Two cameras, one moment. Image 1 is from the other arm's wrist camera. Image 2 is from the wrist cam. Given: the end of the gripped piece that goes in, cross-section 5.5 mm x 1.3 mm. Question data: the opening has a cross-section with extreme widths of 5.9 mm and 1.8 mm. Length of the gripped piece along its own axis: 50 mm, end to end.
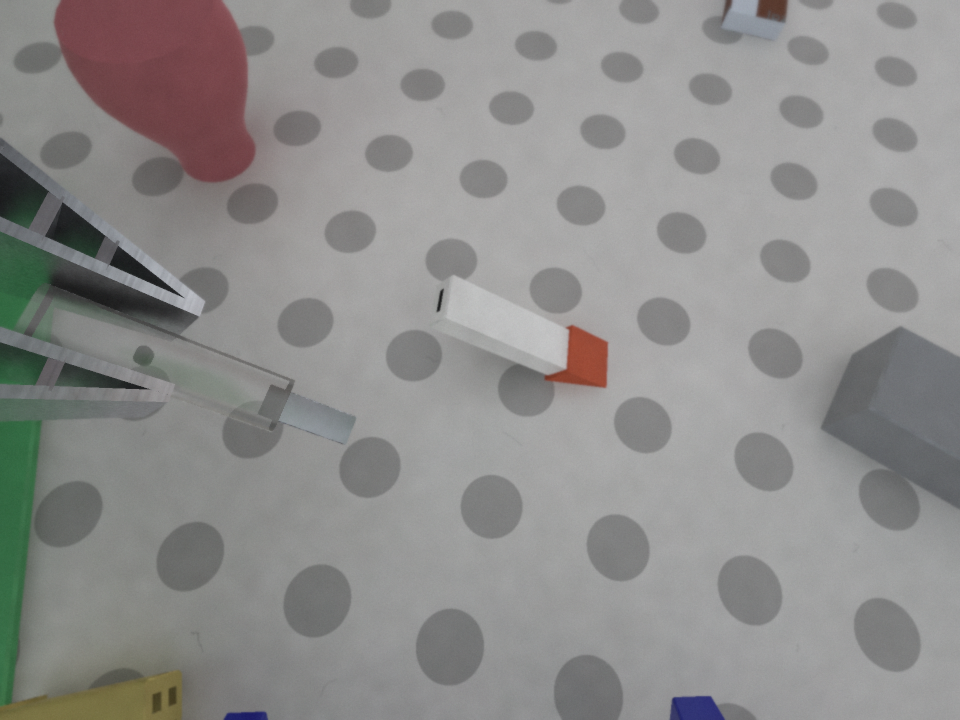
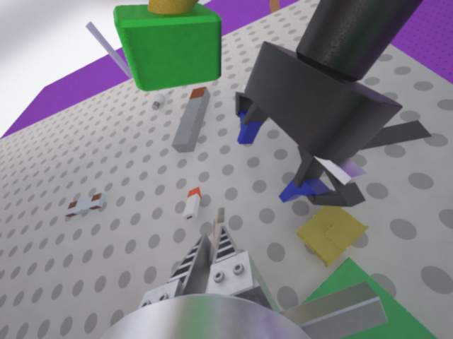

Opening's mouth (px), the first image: (440, 300)
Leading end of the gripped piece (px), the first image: (350, 430)
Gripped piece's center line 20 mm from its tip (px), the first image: (240, 390)
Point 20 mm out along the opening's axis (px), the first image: (360, 265)
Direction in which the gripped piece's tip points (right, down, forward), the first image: [0.83, 0.39, 0.40]
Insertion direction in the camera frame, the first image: [0.80, 0.32, 0.51]
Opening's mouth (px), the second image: (189, 217)
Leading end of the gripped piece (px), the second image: (221, 208)
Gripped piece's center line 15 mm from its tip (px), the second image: (220, 221)
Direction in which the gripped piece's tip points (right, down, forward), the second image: [0.02, -0.43, 0.90]
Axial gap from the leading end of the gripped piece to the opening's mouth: 1.58 cm
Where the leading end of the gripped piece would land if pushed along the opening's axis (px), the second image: (221, 198)
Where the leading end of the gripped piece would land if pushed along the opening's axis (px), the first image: (424, 450)
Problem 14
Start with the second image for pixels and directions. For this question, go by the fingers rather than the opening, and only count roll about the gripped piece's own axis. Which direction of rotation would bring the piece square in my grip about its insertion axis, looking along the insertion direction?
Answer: Counterclockwise
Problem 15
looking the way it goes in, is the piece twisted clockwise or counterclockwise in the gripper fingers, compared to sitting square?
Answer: clockwise
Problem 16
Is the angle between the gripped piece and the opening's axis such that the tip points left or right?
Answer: Right
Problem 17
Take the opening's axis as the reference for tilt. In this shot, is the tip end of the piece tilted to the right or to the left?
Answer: It's tilted to the right.
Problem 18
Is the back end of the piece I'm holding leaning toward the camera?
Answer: No.
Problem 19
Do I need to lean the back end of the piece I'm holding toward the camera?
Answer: Yes.
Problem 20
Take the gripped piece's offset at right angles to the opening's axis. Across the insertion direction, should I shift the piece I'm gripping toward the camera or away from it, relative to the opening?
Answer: I should shift it away from the camera.
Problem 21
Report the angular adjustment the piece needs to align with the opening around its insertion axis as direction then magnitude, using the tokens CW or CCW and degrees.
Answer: CCW 13
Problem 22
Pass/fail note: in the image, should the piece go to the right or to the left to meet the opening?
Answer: To the left
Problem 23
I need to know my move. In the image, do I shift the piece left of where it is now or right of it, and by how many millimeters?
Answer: Left of it, 26.9 mm
